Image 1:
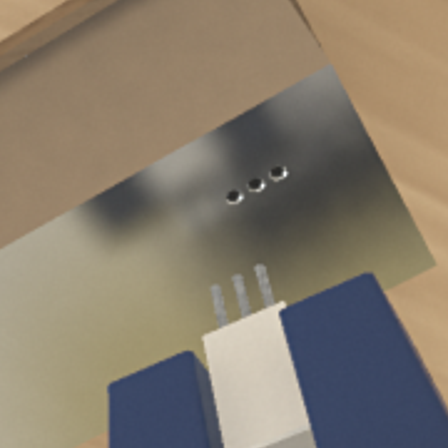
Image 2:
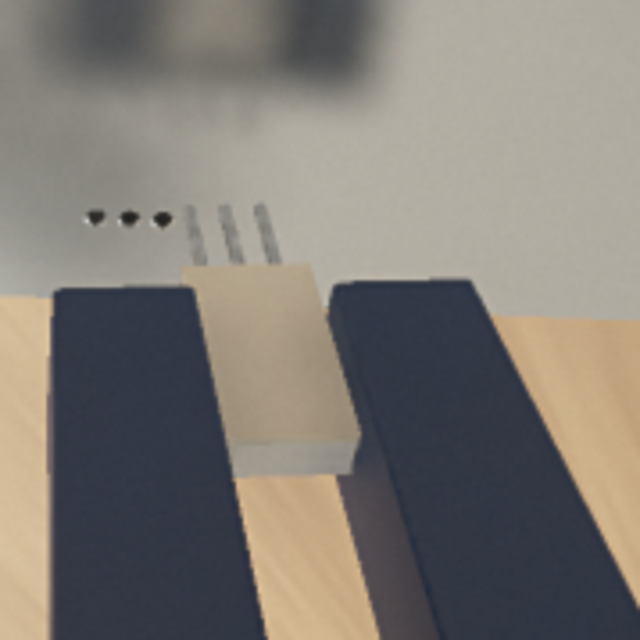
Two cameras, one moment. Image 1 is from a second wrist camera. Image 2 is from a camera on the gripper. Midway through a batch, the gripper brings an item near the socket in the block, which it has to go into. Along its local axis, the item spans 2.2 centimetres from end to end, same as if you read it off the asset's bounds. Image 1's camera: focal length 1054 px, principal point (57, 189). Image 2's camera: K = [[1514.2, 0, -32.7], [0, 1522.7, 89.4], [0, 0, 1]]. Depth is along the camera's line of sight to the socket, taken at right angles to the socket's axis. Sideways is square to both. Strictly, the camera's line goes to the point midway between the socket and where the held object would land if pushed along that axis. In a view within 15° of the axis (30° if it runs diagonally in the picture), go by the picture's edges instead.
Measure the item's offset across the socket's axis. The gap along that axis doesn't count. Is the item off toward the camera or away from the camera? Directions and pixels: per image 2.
toward the camera
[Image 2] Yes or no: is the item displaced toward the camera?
Yes
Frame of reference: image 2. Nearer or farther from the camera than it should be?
nearer
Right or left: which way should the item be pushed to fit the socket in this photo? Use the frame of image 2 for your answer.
It should be pushed to the left.
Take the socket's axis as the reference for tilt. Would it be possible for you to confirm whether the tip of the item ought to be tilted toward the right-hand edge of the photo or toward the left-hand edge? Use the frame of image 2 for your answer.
It ought to be tilted toward the right-hand edge.
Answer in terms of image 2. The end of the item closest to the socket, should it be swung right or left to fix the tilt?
It should be swung right.
